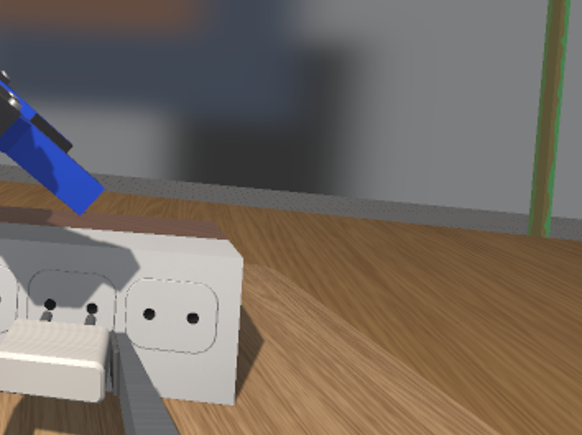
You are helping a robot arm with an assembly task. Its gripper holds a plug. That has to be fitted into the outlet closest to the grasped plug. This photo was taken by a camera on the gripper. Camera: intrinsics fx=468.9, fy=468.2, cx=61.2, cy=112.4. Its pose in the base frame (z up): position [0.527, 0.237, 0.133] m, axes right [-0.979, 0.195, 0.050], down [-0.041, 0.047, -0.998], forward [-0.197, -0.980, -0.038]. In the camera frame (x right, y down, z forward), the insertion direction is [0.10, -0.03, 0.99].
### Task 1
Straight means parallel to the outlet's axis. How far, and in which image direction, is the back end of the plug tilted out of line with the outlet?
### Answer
5° to the left
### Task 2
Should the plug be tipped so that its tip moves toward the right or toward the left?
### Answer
Its tip should move toward the left.
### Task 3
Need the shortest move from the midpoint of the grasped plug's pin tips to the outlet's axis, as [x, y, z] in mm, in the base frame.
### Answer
[0.1, 0.0, 0.0]
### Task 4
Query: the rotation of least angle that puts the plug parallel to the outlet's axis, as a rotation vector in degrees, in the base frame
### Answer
[1, 0, 5]
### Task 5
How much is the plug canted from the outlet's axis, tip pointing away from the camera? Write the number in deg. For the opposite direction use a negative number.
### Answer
-1
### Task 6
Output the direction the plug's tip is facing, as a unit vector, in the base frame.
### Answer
[-0.38, -0.92, 0.01]
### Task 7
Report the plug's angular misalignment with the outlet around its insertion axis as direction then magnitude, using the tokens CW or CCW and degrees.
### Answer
CCW 3
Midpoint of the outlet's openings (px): (71, 306)
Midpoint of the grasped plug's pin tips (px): (69, 316)
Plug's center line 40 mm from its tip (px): (49, 370)
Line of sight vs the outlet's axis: 25°
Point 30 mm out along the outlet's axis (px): (64, 340)
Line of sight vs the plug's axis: 28°
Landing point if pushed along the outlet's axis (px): (71, 306)
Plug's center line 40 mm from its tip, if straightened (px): (59, 370)
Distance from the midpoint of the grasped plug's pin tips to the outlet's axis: 0 mm
